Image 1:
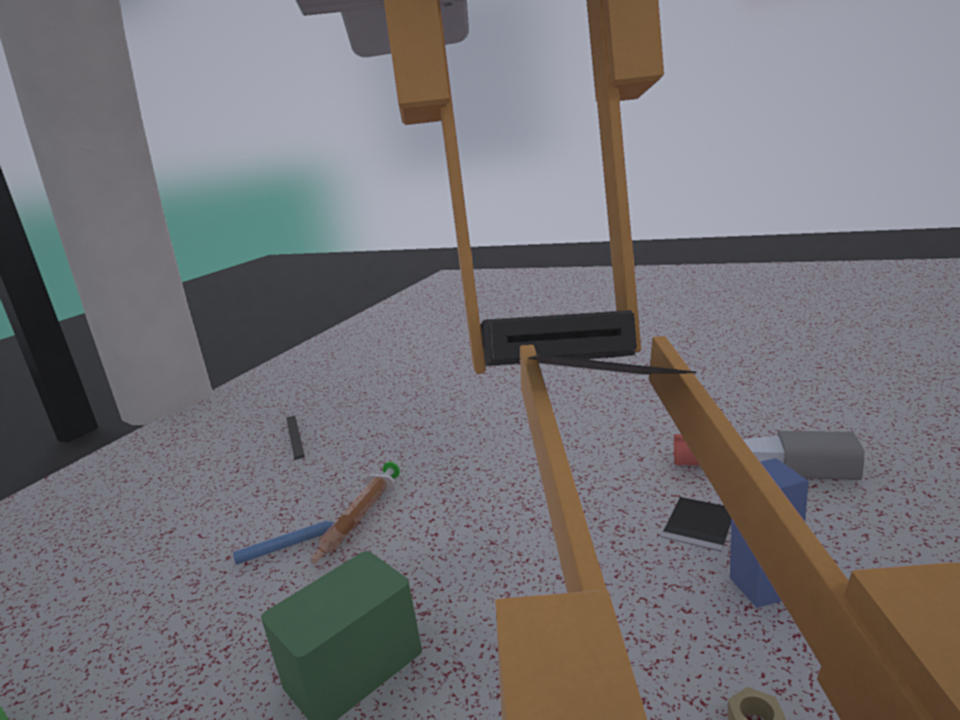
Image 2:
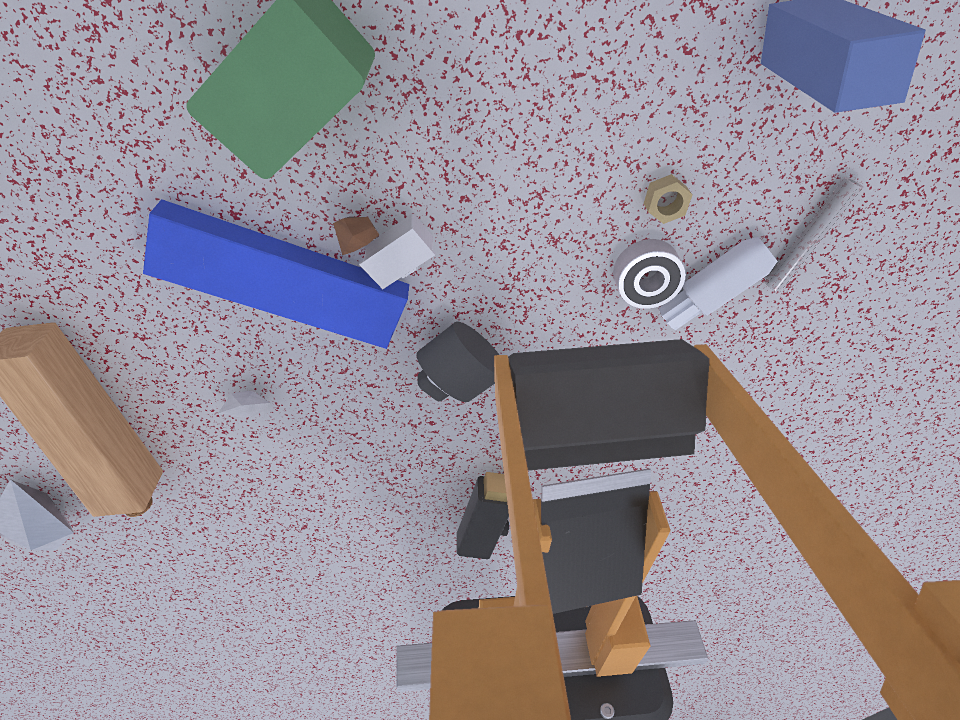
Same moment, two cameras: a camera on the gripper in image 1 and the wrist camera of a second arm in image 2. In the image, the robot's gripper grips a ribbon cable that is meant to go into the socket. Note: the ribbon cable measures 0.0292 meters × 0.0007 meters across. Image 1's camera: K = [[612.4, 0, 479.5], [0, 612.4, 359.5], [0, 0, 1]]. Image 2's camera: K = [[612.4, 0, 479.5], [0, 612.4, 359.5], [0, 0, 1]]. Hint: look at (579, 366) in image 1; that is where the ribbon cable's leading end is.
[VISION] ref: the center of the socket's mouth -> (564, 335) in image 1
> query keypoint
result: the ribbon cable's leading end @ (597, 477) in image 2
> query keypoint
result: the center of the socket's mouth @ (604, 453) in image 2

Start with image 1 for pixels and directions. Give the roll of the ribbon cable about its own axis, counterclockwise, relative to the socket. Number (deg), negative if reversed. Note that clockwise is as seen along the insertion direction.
-10
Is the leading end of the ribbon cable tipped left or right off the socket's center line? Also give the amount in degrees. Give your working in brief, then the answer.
Leading end at (579, 366)
30 mm back along its center line: (608, 364)
If it were straight, that would be at (613, 363)
The difference has a component of 5.8 px left
At about 5.03 px/mm, that's 5.8 / 5.03 = 1.2 mm
Its rear end leans asin(1.2 / 30) = 2° that way, so its leading end points right
So: right, 2°
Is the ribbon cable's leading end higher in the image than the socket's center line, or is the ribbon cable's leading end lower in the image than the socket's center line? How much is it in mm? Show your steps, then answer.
Leading end at (579, 366), socket at (564, 335)
Gap along the axis ≈ 10.8 mm
Pushed straight in, it lands at (570, 367)
Its miss has a component of 32.0 px down in the image
Scale that way ≈ 3.81 px/mm
Offset = 32.0 / 3.81 = 8.4 mm
So: lower, 8.4 mm
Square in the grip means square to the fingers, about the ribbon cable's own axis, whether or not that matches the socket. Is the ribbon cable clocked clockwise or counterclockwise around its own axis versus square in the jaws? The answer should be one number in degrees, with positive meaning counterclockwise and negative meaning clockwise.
-10
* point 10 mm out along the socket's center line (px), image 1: (572, 332)
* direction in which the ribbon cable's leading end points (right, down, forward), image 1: [-0.02, 0.03, 1.00]
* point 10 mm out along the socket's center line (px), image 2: (604, 492)
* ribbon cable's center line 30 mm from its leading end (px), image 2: (592, 580)
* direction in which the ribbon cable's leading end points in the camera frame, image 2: [-0.02, -0.95, -0.30]
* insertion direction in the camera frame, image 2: [-0.06, -0.95, -0.30]
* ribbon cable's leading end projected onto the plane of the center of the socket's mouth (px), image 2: (597, 437)
